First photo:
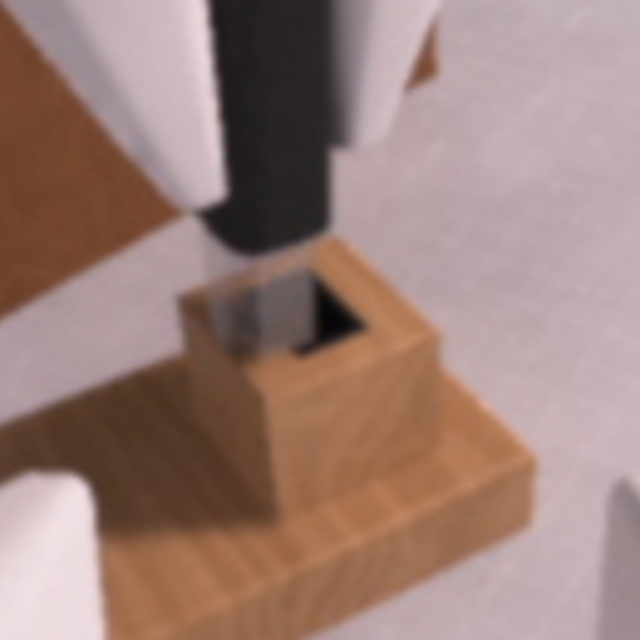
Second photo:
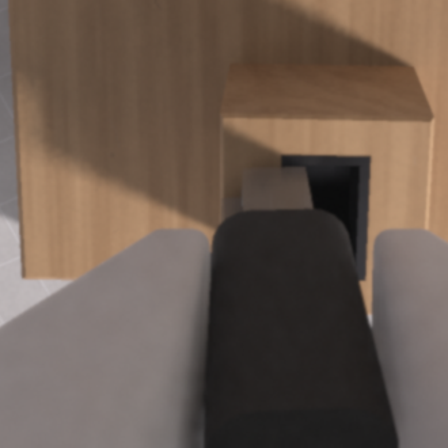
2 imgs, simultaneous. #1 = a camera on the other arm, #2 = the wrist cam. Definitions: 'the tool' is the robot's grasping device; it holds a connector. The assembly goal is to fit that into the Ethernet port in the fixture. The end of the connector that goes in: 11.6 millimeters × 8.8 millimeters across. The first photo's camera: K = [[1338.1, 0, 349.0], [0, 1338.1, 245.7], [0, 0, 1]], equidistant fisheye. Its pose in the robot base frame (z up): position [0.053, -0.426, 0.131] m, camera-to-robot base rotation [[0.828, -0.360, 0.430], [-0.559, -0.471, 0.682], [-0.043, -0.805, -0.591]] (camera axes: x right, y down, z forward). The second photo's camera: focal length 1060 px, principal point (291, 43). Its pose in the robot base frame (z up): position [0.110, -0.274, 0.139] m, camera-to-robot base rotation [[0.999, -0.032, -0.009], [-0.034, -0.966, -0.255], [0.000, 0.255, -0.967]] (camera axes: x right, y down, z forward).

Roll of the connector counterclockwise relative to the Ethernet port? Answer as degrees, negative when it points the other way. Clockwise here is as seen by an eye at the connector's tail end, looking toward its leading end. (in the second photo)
1.2
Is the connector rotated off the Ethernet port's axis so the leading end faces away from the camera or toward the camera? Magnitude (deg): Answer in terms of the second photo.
toward, 0.2°
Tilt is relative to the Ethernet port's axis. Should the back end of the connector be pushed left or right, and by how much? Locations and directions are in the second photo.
Left, 3.2°
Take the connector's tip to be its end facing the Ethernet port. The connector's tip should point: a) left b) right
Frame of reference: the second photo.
b
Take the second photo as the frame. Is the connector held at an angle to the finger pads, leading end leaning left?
yes
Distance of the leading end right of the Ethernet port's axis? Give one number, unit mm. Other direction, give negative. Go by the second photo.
-5.4
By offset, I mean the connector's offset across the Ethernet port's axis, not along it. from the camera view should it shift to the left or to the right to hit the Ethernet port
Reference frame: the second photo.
to the right
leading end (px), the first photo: (262, 324)
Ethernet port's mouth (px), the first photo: (303, 311)
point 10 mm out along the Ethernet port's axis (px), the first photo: (298, 241)
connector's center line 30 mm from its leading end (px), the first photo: (253, 92)
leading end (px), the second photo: (273, 217)
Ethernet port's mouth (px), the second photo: (324, 218)
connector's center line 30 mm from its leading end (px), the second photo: (289, 375)
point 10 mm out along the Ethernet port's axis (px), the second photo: (327, 261)
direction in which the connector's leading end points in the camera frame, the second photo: [-0.06, -0.26, 0.96]
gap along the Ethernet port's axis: 0.3 mm
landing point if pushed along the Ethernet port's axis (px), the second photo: (273, 216)
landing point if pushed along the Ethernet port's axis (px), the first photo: (262, 326)
